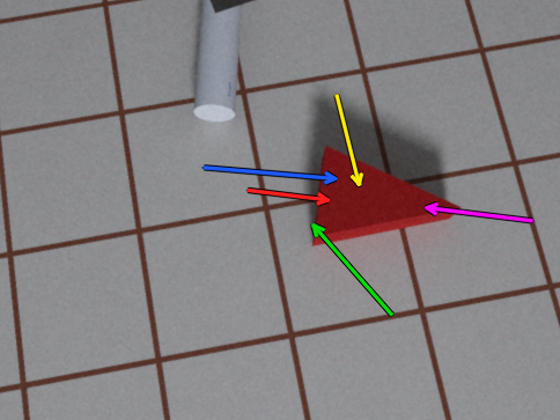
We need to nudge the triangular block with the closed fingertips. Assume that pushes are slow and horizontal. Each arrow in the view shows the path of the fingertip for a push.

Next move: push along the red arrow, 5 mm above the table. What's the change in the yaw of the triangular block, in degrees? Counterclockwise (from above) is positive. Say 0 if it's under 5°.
0

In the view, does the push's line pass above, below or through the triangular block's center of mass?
Through it

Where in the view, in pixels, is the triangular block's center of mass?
(364, 202)

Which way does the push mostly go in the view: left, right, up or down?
right

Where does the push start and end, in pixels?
From (248, 190) to (327, 200)
